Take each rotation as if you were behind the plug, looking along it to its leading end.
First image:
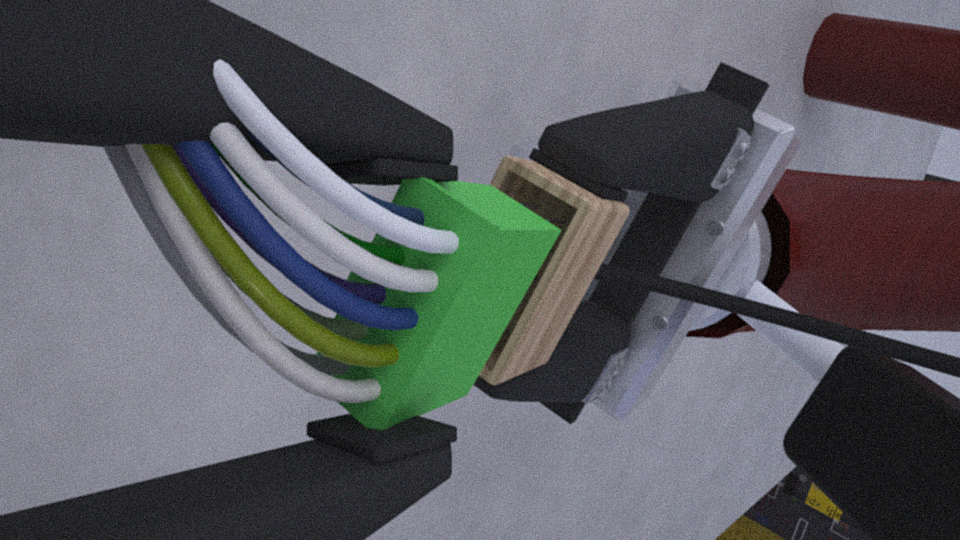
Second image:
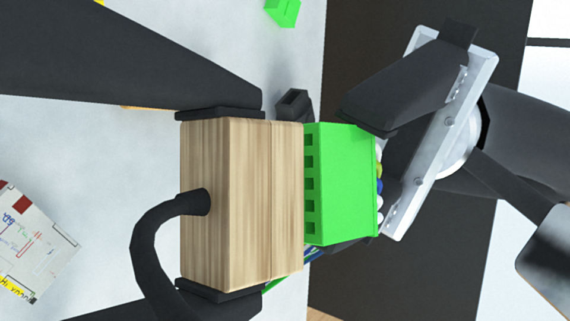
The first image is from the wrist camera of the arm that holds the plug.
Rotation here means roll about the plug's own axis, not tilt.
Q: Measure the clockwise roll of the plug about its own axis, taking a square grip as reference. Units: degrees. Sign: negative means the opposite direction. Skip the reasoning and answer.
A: 30.7
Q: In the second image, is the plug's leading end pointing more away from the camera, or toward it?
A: toward
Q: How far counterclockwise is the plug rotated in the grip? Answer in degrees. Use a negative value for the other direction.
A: -30.7
